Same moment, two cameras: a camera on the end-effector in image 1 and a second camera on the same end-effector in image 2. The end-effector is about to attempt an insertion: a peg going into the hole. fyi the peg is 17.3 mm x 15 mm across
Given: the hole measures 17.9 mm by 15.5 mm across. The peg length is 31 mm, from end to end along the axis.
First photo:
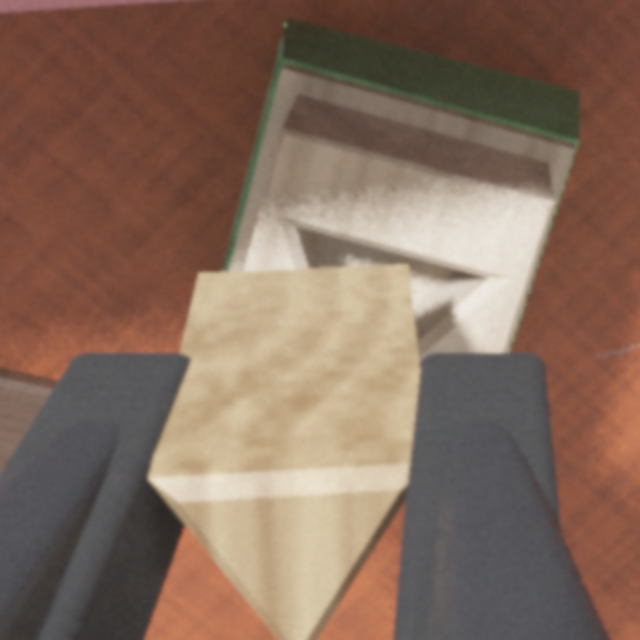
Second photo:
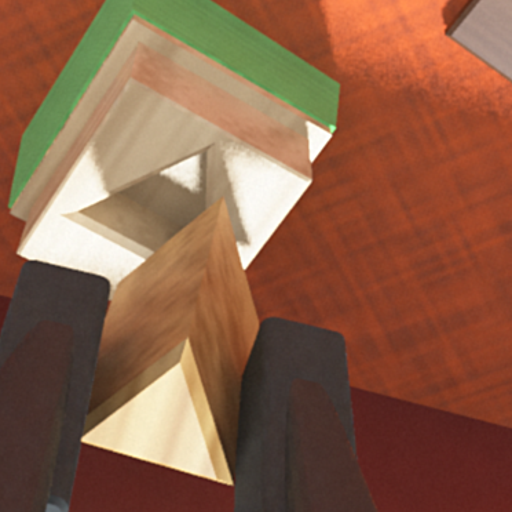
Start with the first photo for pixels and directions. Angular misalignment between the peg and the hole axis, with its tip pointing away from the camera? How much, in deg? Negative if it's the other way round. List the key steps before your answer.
Tip at (307, 316)
30 mm back along its center line: (293, 542)
If it were straight, that would be at (246, 531)
The difference has a component of 3.2 px further from the camera
At about 13.72 px/mm, that's 3.2 / 13.72 = 0.2 mm
Its tail end leans asin(0.2 / 30) = 0° that way
=> 0
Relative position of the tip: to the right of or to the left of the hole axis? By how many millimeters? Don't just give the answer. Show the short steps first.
Tip at (307, 316), hole at (377, 308)
Gap along the axis ≈ 4.9 mm
Pushed straight in, it lands at (314, 291)
Its miss has a component of 65.2 px to the left
Scale that way ≈ 11.23 px/mm
Offset = 65.2 / 11.23 = 5.8 mm
=> Left, 5.8 mm
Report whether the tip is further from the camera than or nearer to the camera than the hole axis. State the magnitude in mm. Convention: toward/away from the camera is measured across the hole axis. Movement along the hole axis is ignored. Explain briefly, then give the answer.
The first photo: tip at (307, 316), hole at (377, 308)
The second photo: tip at (201, 263), hole at (161, 218)
Let g be the gap along the axis, d the offset away from the first photo's camera, and s the offset to the right in the first photo
s ≈ -5.8 mm
In the first photo it looks 1.6 mm out along the axis: 0.44 g + 0.9 d + 0.05 s = 1.6
In the second photo it looks 4.5 mm out along the axis: 0.53 g - 0.8 d - 0.29 s = 4.5
Solving: g = 4.9 mm, d = -0.3 mm
=> Nearer, 0.3 mm
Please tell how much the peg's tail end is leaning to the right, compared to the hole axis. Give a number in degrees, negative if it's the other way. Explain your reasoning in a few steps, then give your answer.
Tip at (307, 316)
30 mm back along its center line: (293, 542)
If it were straight, that would be at (246, 531)
The difference has a component of 48.3 px to the right
At about 15.91 px/mm, that's 48.3 / 15.91 = 3.0 mm
Its tail end leans asin(3.0 / 30) = 6° that way, so its tip points to the left
=> +6
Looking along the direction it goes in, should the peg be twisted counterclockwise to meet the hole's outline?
No.
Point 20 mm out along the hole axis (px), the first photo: (357, 427)
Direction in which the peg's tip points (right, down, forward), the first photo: [-0.10, -0.29, 0.95]
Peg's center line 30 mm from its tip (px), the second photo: (159, 423)
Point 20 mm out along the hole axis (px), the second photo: (147, 318)
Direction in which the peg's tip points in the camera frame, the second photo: [0.07, -0.42, 0.90]
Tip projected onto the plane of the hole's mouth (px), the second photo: (203, 240)
